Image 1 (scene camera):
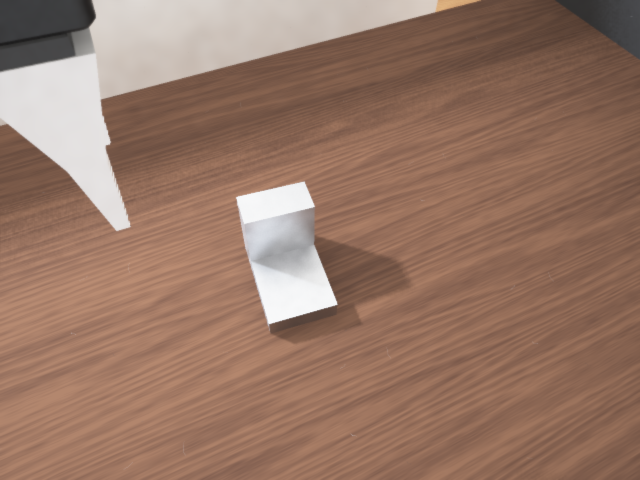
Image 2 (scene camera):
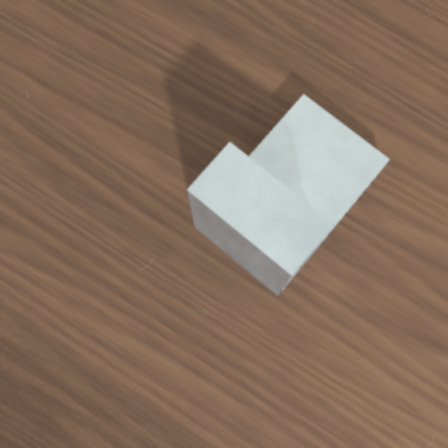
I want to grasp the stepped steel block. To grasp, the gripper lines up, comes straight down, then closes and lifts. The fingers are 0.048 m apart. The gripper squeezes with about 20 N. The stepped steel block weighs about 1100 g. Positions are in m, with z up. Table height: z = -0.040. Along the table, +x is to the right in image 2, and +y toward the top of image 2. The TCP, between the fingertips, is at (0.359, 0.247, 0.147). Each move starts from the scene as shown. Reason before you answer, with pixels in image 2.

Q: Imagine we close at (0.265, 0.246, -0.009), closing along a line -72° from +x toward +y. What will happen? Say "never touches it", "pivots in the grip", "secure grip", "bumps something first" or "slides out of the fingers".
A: Open fingertips: (273, 185) and (307, 284)
Their height above the table: 0.031 m
Way in: clear.
The fingers overlap it by 0.035 m from their tips.
They meet a corner or a slope.
That's too steep for friction to hold.
Answer: slides out of the fingers

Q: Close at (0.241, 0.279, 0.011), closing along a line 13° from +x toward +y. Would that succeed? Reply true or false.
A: Open fingertips: (182, 161) and (290, 137)
Their height above the table: 0.051 m
Way in: clear.
The fingers overlap it by 0.013 m from their tips.
They only catch its edge, so the first finger pushes it aside.
Answer: false
